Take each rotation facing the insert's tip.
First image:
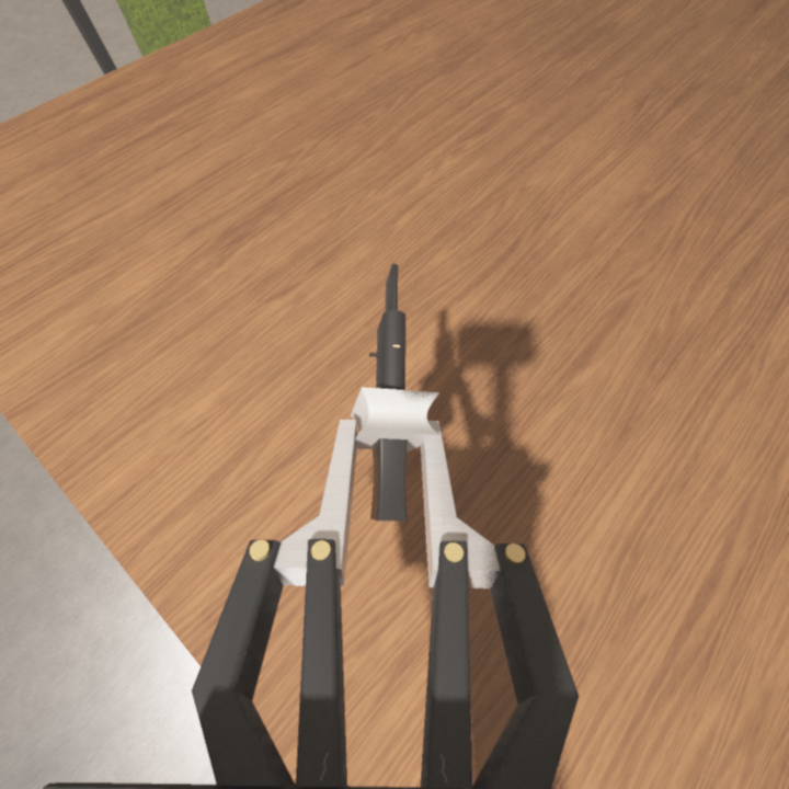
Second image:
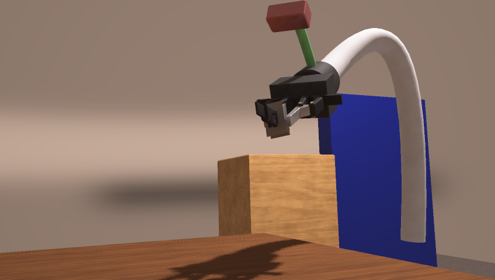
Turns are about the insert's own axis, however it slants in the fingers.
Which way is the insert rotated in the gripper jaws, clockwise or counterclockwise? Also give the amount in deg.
counterclockwise, 10.5°

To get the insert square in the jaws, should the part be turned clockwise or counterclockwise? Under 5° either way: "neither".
clockwise
